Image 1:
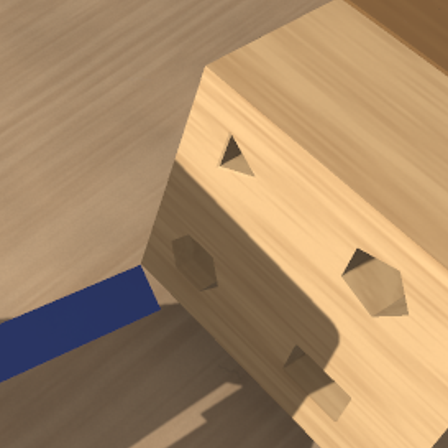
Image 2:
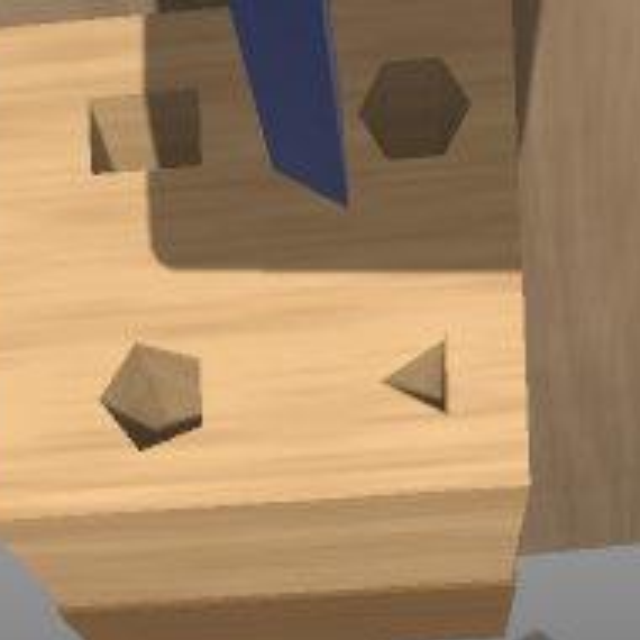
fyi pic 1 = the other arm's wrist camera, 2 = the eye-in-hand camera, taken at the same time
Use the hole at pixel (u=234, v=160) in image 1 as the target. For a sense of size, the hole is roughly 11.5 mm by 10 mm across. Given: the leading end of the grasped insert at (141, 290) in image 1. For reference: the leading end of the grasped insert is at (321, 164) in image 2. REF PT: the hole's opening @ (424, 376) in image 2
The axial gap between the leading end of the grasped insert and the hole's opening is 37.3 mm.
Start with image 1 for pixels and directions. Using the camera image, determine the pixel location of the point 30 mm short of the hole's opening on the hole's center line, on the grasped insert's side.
(136, 214)
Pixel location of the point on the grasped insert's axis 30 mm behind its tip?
(43, 333)
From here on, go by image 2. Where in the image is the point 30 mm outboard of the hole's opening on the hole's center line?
(424, 263)
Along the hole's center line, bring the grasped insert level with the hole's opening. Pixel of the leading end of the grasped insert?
(341, 322)
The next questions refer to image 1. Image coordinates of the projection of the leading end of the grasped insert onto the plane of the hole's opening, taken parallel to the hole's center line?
(262, 219)
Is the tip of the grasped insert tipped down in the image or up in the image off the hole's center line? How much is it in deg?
down, 5°
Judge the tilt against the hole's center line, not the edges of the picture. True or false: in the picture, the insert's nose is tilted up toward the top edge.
False
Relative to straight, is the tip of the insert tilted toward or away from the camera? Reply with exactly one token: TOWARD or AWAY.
AWAY
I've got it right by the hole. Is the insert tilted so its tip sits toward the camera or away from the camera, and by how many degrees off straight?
Tip away from the camera, 12°
